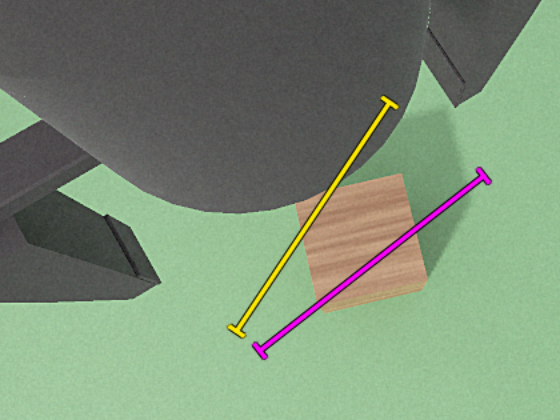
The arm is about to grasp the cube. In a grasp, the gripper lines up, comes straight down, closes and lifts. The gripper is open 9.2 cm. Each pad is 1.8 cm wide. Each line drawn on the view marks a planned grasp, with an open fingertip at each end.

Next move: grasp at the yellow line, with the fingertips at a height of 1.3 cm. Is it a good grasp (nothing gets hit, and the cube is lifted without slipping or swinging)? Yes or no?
No
